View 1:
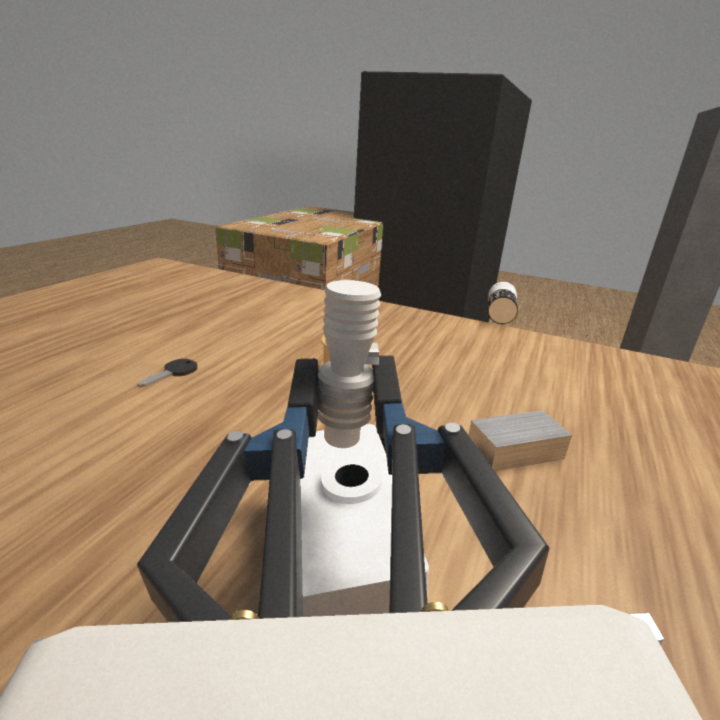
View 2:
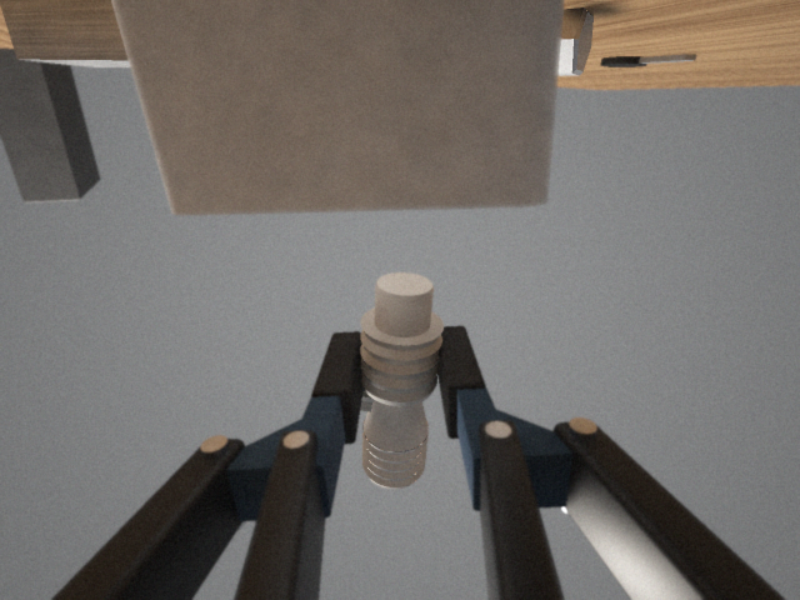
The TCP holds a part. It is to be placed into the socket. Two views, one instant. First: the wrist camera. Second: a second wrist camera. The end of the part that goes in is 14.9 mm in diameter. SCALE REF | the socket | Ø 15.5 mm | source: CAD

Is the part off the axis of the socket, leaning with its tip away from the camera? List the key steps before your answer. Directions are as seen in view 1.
If it were straight, the part would be seen about 54° from end-on
It's seen about 56° from end-on
Its back end leans 56 - 54 = 2° away from the camera, so its tip points towards the camera
=> no
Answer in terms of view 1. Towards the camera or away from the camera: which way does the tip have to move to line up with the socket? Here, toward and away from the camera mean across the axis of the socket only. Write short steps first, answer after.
View 1: tip at (341, 438), socket at (351, 475)
View 2: tip at (404, 283), socket at (385, 179)
Let g be the gap along the axis, d the offset away from view 1's camera, and s the offset to the right in view 1
s ≈ -3.4 mm
In view 1 it looks 15.0 mm out along the axis: 0.76 g + 0.65 d + 0.01 s = 15.0
In view 2 it looks 25.5 mm out along the axis: 0.99 g - 0.13 d - 0.01 s = 25.5
Solving: g = 24.9 mm, d = -6.0 mm
=> away
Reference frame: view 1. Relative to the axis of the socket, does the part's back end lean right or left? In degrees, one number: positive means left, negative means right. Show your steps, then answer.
Tip at (341, 438)
50 mm back along its center line: (350, 324)
If it were straight, that would be at (335, 326)
The difference has a component of 15.3 px right
At about 2.72 px/mm, that's 15.3 / 2.72 = 5.6 mm
Its back end leans asin(5.6 / 50) = 6° that way, so its tip points left
=> -6
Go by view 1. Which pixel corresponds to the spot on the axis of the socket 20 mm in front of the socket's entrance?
(349, 439)
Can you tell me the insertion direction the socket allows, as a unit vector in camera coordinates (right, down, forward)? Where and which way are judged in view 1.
[0.03, 0.89, 0.45]
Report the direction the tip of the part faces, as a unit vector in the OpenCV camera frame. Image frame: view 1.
[-0.08, 0.91, 0.41]
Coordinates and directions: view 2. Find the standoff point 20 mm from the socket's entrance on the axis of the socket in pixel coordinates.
(391, 258)
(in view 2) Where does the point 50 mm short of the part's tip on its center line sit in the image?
(395, 431)
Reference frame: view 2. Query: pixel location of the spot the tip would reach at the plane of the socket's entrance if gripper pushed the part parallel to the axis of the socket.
(398, 182)
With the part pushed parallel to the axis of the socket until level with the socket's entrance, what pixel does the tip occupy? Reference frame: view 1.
(344, 484)
